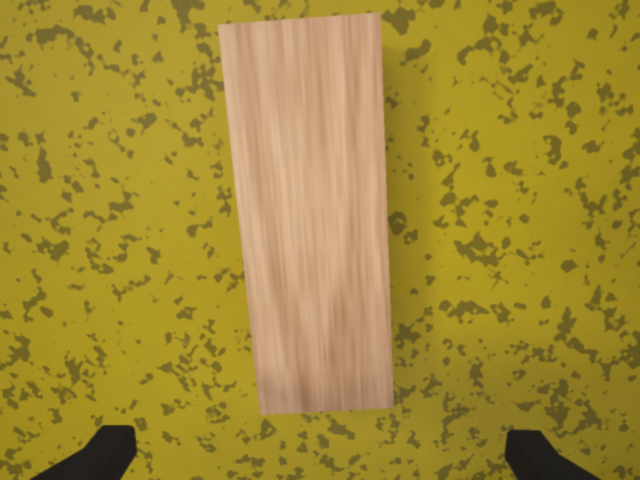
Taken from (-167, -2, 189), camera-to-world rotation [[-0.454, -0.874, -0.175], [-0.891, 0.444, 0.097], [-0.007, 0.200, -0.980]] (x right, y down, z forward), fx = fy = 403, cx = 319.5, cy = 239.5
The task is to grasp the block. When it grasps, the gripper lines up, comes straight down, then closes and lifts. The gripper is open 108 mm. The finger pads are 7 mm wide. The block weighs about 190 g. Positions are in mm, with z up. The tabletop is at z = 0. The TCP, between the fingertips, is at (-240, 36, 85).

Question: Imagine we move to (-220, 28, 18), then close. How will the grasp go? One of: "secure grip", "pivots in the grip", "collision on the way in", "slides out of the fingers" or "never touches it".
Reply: secure grip
